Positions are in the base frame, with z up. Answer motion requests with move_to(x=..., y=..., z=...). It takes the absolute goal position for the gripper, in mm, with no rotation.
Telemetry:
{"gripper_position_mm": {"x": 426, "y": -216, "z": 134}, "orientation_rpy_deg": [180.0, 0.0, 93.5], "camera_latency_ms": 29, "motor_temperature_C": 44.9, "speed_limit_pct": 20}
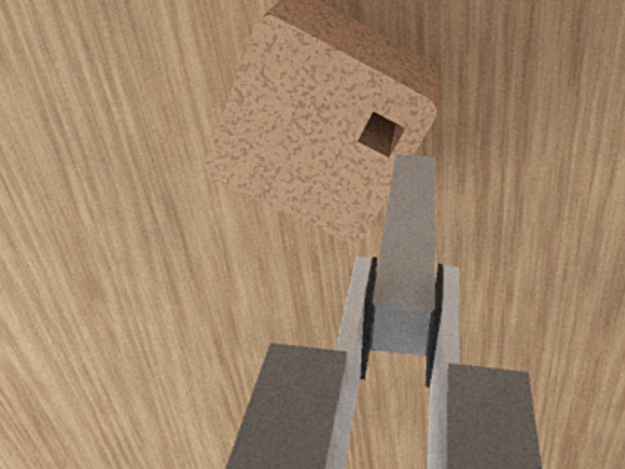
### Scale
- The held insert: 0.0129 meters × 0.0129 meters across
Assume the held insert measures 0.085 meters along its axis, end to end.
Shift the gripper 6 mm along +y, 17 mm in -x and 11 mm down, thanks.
move_to(x=409, y=-210, z=123)
